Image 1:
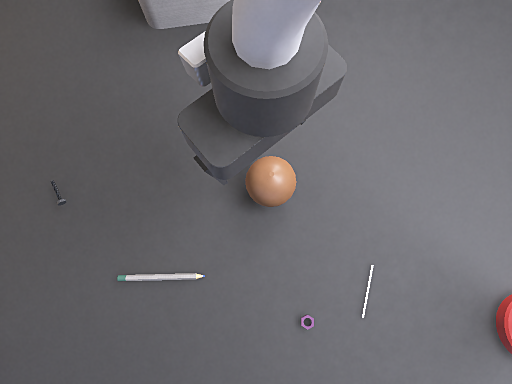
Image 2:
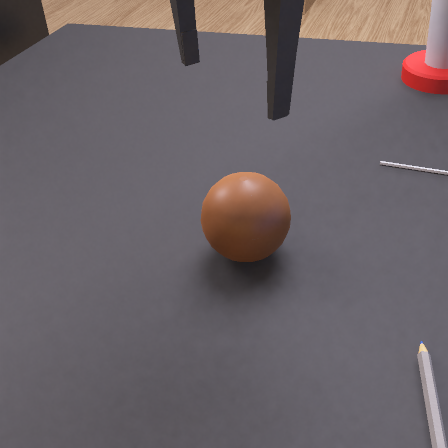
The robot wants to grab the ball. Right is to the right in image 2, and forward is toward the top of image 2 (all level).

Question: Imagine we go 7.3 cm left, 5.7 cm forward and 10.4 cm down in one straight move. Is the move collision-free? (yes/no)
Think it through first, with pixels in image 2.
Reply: Path of the gripper's tip: [230, 87] to [148, 183]
Height above the table: 14.6 cm to 4.1 cm
Nothing is in the way.
Answer: yes
